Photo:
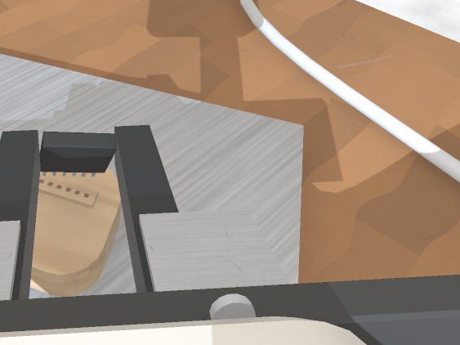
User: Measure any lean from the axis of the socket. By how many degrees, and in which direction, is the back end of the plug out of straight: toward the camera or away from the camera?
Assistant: 20°, toward the camera
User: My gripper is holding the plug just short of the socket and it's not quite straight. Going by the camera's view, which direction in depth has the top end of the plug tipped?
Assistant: Toward the camera
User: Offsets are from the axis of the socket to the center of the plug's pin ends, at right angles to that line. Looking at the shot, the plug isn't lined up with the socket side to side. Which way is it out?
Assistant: Right
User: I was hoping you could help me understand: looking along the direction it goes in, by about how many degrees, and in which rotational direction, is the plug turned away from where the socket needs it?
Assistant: 23° counterclockwise
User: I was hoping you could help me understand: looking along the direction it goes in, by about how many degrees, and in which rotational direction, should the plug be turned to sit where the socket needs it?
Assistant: 23° clockwise
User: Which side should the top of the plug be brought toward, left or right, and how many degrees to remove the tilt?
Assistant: Left, 7°
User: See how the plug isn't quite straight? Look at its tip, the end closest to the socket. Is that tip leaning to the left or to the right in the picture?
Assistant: Left
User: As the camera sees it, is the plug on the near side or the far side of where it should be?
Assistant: the far side
